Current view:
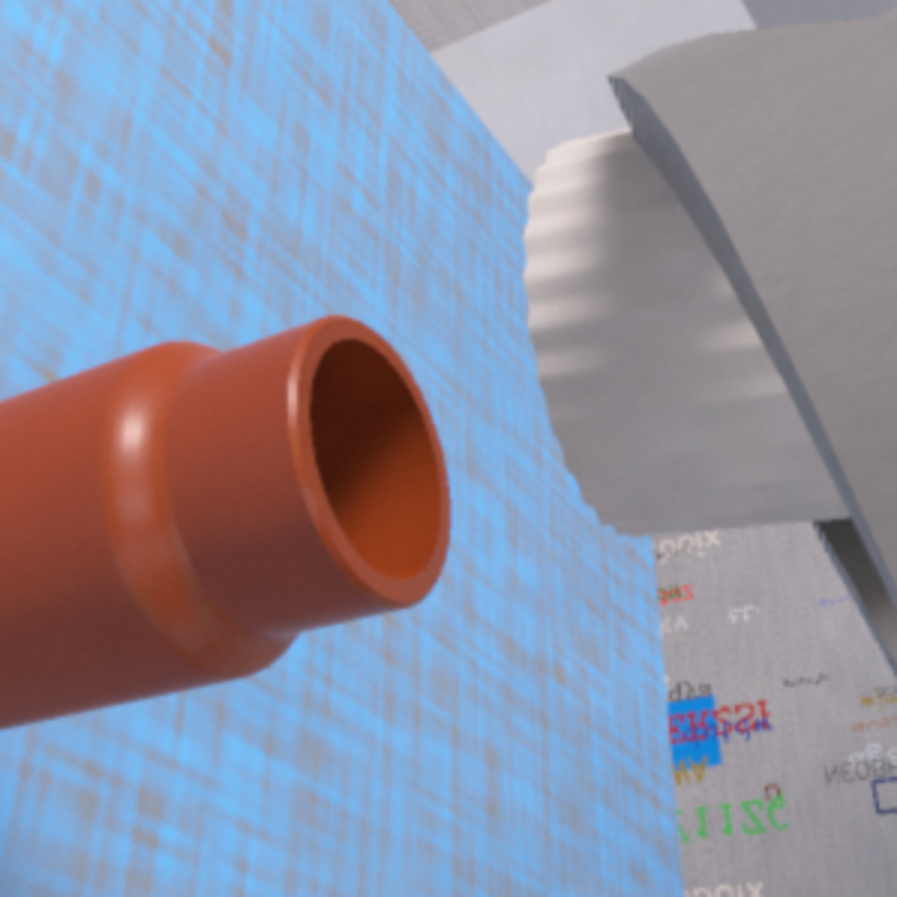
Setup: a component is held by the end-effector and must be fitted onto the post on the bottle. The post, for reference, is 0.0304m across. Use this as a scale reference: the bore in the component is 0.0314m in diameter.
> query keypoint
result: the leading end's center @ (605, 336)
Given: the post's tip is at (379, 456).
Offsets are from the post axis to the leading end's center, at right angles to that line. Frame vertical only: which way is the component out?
Toward the top
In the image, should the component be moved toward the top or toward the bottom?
Bottom
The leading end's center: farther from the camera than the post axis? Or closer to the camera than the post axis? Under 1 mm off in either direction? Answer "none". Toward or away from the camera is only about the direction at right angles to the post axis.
none
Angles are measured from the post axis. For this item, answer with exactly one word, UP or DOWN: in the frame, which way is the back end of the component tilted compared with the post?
DOWN
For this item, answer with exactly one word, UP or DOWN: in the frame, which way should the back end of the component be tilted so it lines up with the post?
UP
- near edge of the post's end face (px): (308, 480)
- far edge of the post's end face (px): (438, 436)
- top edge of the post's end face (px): (338, 318)
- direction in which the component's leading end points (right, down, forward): [-0.86, 0.18, 0.48]
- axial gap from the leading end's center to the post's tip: 26.3 mm
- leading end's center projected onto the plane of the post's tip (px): (367, 409)
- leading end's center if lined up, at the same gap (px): (619, 386)
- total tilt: 8°
